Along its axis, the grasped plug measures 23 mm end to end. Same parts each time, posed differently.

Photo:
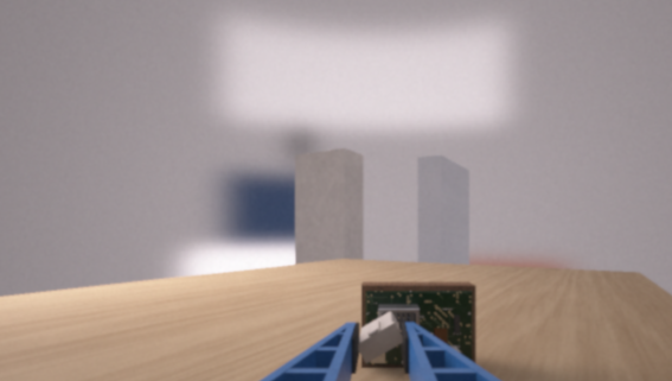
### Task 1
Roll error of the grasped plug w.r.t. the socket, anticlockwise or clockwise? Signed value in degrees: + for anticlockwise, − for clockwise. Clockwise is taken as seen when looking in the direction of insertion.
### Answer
30
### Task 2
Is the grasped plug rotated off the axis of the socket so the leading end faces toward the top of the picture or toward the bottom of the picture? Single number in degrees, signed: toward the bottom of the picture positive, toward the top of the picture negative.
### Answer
0
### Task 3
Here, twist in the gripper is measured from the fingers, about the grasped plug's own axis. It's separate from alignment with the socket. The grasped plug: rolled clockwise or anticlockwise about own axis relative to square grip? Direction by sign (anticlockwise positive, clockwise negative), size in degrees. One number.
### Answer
30
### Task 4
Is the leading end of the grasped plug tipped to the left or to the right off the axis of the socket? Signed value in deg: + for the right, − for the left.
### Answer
0
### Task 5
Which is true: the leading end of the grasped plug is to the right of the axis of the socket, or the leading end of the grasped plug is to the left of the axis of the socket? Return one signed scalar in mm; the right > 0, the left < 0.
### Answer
-8.8
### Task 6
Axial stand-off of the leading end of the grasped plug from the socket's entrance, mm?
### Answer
Can't tell exactly from nearly end-on: roughly 3 to 21 mm. A look from the side would help.

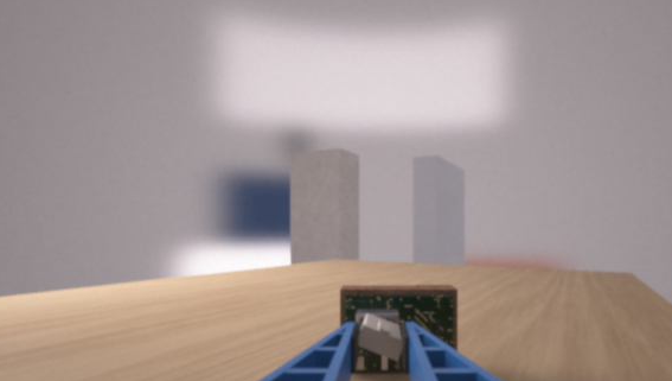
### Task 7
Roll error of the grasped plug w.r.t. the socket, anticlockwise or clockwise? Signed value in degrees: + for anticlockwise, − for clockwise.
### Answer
-21
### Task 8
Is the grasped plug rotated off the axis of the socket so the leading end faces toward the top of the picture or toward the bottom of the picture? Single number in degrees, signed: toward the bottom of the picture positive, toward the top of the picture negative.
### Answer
0
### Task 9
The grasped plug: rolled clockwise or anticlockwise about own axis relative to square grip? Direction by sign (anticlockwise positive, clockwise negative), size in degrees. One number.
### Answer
-21
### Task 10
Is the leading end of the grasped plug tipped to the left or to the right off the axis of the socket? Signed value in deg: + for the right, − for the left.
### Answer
1
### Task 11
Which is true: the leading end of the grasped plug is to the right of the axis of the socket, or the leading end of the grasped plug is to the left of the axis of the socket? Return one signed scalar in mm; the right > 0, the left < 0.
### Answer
1.3
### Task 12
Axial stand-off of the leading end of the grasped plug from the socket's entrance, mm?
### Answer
Can't tell exactly from nearly end-on: roughly 0 to 16 mm. A look from the side would help.

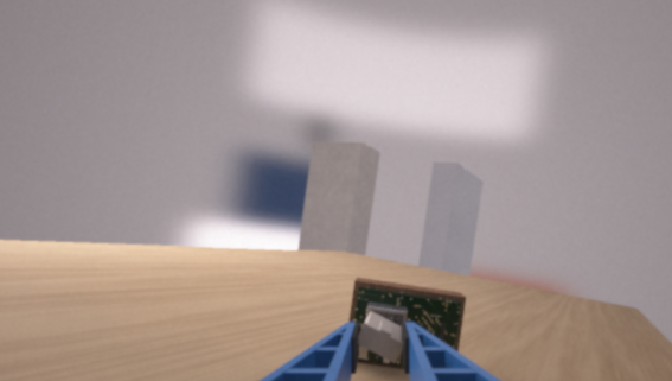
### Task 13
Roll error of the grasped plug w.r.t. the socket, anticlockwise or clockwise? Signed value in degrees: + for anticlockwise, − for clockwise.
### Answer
-19
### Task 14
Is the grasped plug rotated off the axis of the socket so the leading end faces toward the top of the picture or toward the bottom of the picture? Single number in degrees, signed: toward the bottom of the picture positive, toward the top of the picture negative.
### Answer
-1
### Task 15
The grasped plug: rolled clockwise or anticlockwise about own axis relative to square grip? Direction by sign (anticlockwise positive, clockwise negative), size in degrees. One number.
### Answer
-27
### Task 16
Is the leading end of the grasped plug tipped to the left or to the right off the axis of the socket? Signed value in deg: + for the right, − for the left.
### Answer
2
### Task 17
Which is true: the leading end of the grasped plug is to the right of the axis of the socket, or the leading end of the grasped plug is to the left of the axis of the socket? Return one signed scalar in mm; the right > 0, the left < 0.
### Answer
-1.4
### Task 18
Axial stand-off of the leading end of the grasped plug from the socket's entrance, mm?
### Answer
Can't tell exactly from nearly end-on: roughly 6 to 24 mm. A look from the side would help.

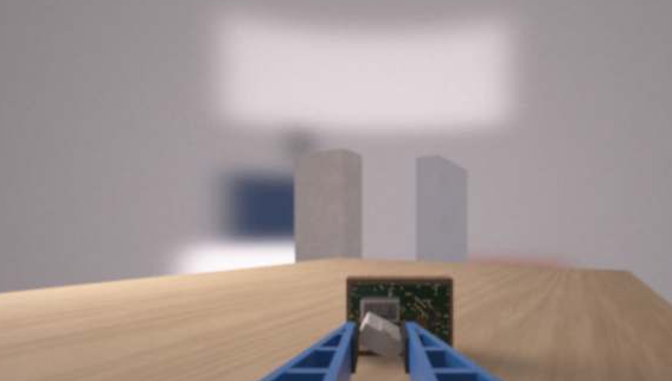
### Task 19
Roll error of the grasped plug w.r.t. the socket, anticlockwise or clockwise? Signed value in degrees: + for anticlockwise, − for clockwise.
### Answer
-27
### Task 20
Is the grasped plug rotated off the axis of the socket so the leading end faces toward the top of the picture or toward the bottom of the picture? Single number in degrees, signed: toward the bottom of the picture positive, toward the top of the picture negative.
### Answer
0
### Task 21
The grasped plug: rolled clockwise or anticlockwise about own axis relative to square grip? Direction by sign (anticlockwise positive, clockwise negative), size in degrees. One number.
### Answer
-27
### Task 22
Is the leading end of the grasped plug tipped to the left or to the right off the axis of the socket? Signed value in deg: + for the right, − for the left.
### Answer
0
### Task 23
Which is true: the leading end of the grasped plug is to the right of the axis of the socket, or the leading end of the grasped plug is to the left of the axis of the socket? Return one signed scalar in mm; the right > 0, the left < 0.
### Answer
0.0
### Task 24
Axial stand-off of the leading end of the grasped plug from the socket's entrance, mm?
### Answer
Can't tell exactly from nearly end-on: roughly 14 to 34 mm. A look from the side would help.

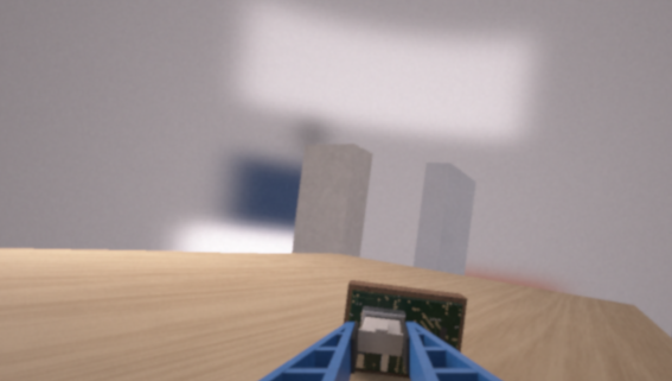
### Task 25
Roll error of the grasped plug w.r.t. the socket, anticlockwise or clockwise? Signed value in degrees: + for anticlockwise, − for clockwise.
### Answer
1
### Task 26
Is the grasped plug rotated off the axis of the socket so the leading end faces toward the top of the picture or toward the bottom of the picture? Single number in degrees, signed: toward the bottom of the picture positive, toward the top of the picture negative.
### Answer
0
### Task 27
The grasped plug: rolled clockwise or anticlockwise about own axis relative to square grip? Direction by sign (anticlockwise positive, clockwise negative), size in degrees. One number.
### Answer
-6
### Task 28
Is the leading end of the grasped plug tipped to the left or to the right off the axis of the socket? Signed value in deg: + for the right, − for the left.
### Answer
2
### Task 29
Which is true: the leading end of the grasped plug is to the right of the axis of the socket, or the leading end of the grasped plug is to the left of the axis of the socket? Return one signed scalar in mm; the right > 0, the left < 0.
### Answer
-0.3
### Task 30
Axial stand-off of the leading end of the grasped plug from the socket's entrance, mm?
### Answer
Can't tell exactly from nearly end-on: roughly 0 to 11 mm. A look from the side would help.

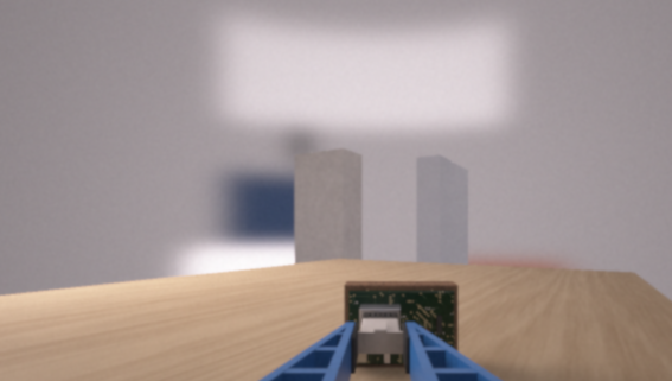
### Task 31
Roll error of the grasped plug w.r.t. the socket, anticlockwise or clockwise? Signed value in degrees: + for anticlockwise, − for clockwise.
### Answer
0
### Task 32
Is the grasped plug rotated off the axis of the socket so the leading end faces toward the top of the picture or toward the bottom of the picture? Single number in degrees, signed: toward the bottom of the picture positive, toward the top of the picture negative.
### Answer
0
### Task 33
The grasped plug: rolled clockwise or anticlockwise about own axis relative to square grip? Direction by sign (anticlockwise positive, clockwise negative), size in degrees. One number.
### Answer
0
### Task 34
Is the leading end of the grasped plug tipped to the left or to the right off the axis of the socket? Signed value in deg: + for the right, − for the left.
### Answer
0
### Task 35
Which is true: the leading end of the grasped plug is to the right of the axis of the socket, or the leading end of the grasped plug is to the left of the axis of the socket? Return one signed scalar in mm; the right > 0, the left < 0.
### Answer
0.0
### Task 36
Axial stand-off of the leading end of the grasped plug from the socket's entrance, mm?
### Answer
Can't tell exactly from nearly end-on: roughly 3 to 21 mm. A look from the side would help.

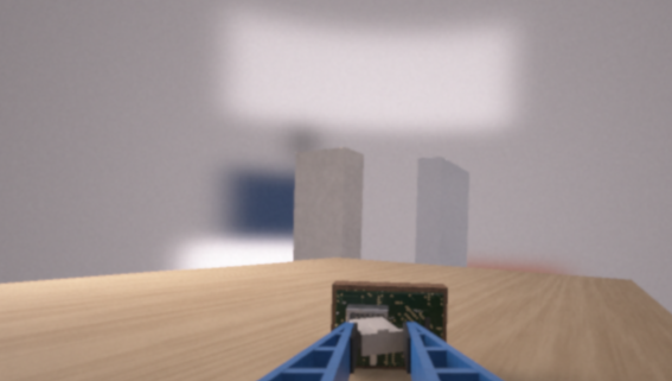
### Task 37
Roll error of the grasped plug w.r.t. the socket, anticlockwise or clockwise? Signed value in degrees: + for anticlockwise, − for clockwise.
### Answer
2
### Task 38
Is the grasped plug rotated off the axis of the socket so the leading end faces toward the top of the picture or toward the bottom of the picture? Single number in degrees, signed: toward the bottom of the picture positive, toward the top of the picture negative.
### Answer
-1
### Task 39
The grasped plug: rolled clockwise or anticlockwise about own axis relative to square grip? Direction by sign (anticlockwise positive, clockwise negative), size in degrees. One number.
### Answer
0
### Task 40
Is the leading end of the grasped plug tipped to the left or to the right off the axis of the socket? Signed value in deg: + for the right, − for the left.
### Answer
-19
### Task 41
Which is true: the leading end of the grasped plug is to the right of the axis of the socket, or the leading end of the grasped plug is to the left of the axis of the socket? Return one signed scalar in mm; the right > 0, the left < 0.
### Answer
0.0
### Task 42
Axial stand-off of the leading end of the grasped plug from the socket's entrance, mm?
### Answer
Can't tell exactly from nearly end-on: roughly 1 to 19 mm. A look from the side would help.

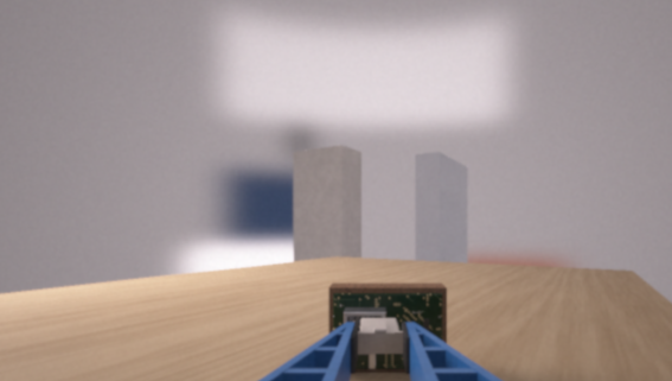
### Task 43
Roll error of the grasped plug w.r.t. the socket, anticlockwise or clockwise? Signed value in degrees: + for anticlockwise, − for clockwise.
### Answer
0
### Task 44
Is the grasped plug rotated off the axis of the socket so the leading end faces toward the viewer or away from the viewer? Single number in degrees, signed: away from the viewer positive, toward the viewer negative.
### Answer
0
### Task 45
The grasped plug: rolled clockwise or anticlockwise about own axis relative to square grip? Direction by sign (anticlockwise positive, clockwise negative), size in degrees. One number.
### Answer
0
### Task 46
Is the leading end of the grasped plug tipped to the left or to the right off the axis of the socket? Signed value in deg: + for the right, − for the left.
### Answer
-2
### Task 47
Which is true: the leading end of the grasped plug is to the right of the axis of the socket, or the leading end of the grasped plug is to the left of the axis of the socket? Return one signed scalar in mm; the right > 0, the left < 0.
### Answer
6.2
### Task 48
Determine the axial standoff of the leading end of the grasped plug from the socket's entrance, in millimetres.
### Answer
4.7
